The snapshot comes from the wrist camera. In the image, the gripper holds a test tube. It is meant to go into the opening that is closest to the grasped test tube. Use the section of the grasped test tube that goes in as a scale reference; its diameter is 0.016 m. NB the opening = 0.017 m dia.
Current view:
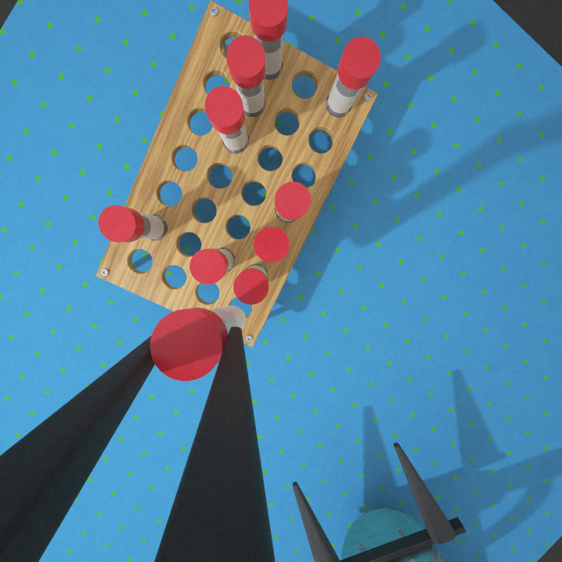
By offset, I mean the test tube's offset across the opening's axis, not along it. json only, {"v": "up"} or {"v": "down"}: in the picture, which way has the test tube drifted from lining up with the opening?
{"v": "up"}
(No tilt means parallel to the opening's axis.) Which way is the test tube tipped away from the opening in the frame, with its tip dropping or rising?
dropping
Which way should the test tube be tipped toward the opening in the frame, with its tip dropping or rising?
rising
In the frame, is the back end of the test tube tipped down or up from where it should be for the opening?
up
